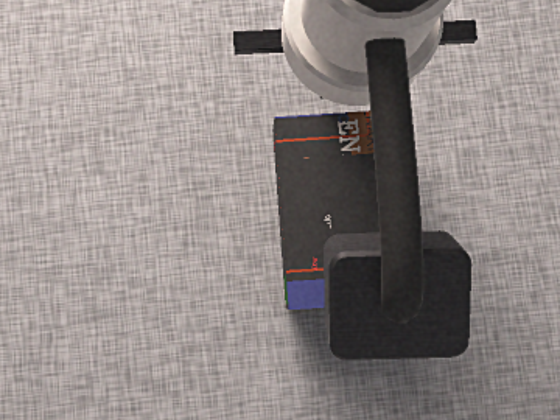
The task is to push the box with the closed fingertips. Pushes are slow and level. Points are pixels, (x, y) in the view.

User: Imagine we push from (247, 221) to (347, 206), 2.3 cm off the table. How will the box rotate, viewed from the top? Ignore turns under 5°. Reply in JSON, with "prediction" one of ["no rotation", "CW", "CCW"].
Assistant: {"prediction": "no rotation"}
